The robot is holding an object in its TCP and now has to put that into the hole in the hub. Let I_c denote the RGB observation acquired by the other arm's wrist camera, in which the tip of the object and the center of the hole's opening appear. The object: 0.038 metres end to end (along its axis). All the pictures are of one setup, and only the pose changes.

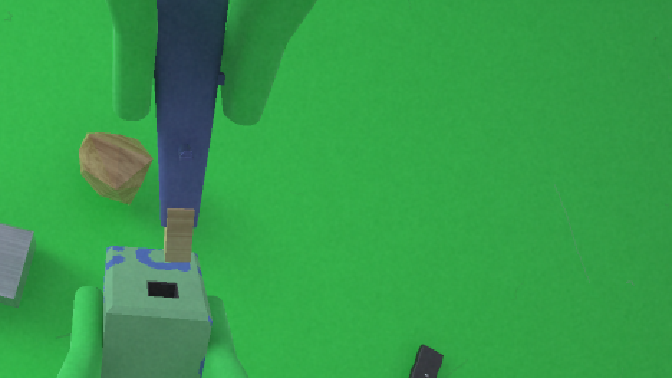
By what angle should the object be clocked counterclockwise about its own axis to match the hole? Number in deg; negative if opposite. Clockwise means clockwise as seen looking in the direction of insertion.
0
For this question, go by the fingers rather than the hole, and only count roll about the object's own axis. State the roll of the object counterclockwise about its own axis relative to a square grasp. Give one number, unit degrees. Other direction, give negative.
0
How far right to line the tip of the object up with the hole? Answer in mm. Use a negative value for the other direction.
-1
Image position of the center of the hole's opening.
x=162, y=289
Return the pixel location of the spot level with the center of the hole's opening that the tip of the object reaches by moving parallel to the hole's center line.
x=172, y=288
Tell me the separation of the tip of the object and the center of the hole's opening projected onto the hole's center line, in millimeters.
5 mm

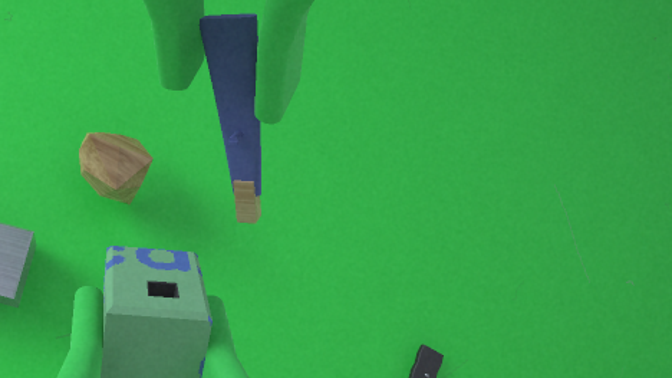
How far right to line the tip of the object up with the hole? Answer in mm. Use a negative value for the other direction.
-12
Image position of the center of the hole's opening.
x=162, y=289
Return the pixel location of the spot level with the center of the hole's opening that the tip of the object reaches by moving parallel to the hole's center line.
x=248, y=222
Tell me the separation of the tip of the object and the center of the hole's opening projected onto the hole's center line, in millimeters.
1 mm

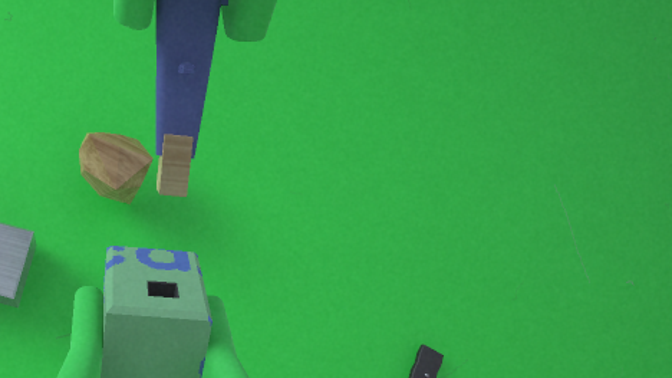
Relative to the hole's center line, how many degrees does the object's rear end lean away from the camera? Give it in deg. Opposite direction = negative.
10
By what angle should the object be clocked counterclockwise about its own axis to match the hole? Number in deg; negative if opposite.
-2
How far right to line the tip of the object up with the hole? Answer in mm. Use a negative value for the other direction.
1
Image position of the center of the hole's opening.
x=162, y=289
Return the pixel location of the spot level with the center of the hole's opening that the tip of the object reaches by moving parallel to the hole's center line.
x=158, y=298
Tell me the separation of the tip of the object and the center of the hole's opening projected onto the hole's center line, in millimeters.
17 mm

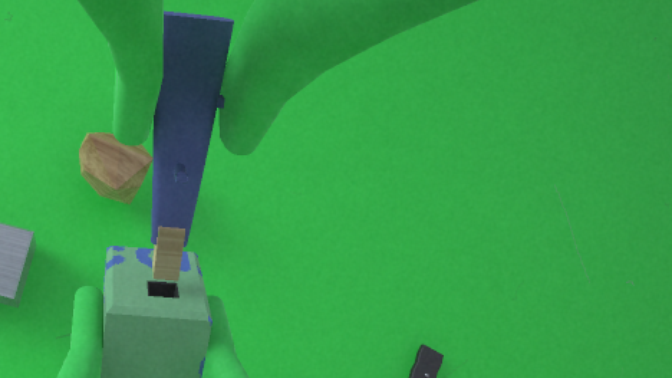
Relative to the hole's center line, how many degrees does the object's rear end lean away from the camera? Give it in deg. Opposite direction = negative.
0
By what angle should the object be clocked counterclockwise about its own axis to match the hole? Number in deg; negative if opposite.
0
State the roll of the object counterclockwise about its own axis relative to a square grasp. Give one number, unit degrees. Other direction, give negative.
0
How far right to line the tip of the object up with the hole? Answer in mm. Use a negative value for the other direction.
0
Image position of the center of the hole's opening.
x=162, y=289
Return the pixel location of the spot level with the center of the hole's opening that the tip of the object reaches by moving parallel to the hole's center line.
x=162, y=289
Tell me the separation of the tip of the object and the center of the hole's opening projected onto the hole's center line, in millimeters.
3 mm

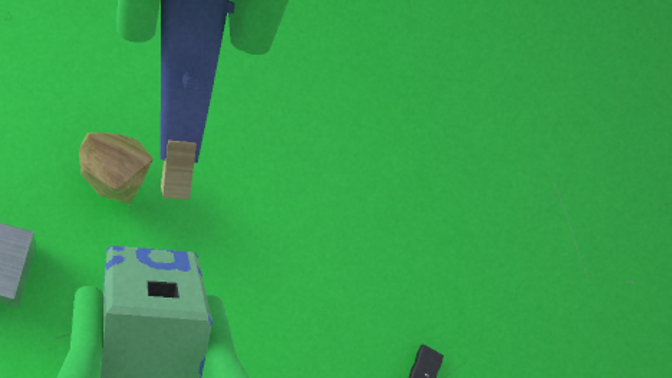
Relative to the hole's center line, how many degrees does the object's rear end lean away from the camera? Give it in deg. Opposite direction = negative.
0
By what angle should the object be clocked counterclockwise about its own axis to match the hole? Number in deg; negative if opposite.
0
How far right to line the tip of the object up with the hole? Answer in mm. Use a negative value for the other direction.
0
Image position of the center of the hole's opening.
x=162, y=289
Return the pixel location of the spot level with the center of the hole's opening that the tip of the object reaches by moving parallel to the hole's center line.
x=162, y=289
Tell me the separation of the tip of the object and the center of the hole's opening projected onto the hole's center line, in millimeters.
15 mm

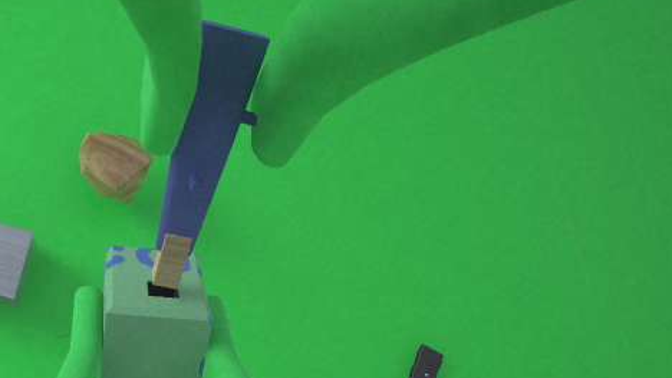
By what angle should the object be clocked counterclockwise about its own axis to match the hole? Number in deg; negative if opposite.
0
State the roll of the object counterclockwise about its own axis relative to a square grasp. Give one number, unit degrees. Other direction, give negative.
0
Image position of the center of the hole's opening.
x=162, y=289
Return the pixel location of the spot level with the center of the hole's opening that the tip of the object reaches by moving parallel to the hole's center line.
x=162, y=292
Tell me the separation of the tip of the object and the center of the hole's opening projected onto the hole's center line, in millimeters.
2 mm

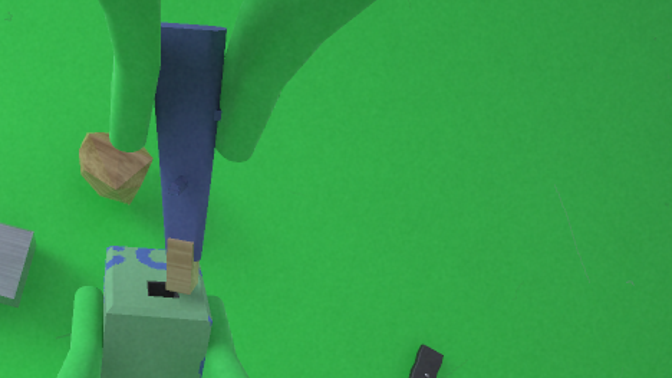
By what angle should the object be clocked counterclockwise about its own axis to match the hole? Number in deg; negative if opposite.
24
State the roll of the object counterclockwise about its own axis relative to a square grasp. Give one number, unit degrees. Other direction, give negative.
-24
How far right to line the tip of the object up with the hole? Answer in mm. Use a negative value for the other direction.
-3
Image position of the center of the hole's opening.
x=162, y=289
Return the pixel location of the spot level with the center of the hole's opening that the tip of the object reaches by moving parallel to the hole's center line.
x=180, y=295
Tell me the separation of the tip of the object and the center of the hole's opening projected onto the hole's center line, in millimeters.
2 mm

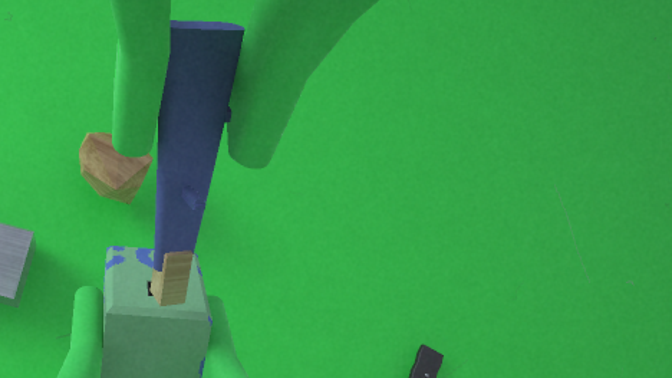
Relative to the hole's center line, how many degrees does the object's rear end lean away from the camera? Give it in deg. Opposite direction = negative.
-5
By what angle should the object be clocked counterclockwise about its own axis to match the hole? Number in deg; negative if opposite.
-19
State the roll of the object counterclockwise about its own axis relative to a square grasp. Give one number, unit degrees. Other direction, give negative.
19
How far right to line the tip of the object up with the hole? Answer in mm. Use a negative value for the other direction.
-1
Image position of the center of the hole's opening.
x=162, y=289
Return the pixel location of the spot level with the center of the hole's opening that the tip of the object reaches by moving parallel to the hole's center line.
x=164, y=316
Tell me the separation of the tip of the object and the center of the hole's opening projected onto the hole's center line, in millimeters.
3 mm
